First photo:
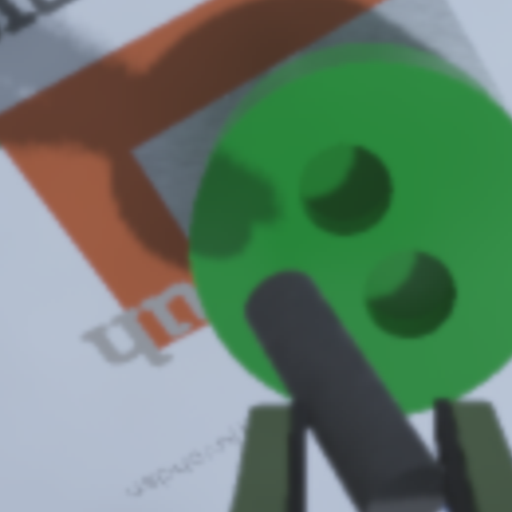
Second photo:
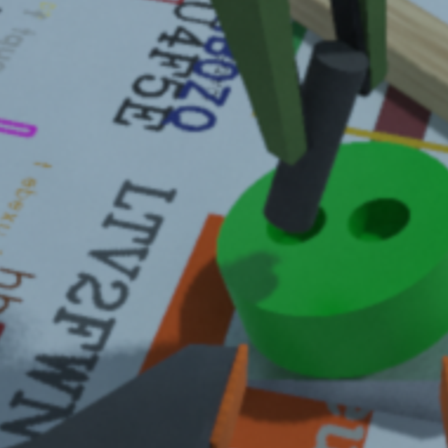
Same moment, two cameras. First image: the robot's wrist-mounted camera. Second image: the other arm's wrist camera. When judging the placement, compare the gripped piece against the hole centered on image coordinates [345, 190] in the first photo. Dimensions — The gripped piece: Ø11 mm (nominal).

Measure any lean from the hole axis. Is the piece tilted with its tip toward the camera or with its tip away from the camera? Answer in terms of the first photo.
It's tilted 20° with its tip toward the camera.

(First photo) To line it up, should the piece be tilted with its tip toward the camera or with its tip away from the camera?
Tilt it 20° with its tip away from the camera.

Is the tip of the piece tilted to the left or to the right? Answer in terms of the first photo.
The tip is tilted to the left.

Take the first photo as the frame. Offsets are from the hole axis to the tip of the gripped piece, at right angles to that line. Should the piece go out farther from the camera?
No

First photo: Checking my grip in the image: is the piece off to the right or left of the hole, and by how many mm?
Left, 10 mm

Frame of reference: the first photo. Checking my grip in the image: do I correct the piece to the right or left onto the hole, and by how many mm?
Right, 10 mm

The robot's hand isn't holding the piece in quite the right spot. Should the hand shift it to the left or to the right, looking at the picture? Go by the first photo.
It should shift it to the right.
